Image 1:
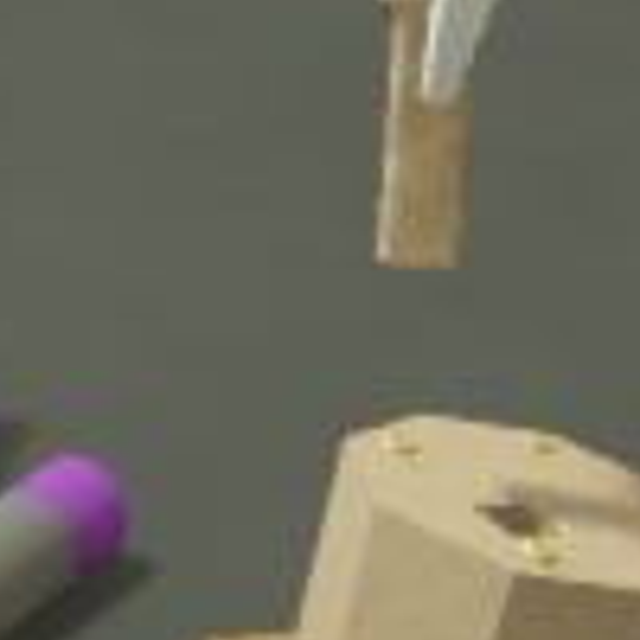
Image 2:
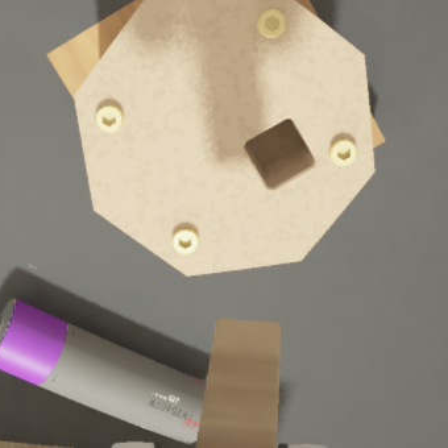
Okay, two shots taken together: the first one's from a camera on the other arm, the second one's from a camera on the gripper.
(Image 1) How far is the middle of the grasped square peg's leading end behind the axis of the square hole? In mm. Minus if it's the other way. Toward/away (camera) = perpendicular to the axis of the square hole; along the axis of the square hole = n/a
+3
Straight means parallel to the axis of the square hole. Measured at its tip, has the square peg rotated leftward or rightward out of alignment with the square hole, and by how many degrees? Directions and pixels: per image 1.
Rightward, 10°
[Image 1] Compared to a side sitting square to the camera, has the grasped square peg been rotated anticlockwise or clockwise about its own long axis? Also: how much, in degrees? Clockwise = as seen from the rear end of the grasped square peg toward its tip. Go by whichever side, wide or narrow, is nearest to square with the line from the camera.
Unclear from this view: probably between 27° clockwise and 15° anticlockwise. A closer look or another angle would help.
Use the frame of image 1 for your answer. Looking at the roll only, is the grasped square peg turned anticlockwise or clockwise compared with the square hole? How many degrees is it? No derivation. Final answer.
clockwise, 32°
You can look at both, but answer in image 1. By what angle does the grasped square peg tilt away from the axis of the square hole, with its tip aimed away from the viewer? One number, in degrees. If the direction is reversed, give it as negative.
-5
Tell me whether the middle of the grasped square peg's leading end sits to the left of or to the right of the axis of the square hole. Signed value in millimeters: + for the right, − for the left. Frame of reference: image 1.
-25
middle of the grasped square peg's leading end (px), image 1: (416, 259)
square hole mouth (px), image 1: (521, 519)
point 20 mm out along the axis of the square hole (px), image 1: (558, 397)
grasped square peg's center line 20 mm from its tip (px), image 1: (427, 124)
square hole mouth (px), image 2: (280, 154)
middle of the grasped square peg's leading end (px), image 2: (246, 345)
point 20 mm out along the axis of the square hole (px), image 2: (294, 182)
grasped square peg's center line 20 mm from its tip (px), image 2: (238, 430)
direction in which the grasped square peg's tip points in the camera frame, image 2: [0.19, -0.32, 0.93]
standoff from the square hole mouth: 33 mm
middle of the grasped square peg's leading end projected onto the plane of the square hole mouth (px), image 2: (235, 266)
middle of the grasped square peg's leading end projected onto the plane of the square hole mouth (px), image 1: (362, 465)
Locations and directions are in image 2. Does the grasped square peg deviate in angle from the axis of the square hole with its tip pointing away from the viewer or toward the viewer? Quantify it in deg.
toward, 7°
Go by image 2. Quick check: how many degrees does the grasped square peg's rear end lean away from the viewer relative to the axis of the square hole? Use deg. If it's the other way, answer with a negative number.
+7
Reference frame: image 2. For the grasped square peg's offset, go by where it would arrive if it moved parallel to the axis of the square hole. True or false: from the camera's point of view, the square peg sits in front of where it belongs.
False
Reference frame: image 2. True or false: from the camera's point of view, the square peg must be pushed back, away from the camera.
False
